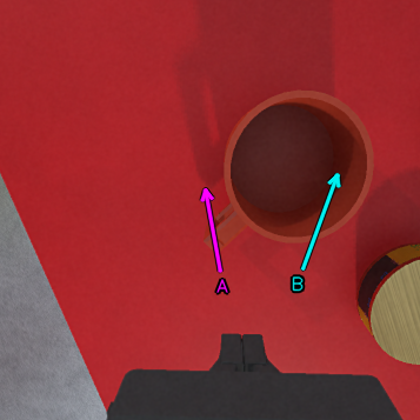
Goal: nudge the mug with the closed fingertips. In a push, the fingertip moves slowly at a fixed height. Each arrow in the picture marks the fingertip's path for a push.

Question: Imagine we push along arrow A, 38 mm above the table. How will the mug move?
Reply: It slides, and turns clockwise by about 30° (seen from above).

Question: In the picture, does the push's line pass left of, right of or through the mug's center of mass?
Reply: Left of it

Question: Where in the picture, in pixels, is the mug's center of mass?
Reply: (280, 170)

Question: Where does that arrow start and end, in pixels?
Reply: From (220, 270) to (205, 190)
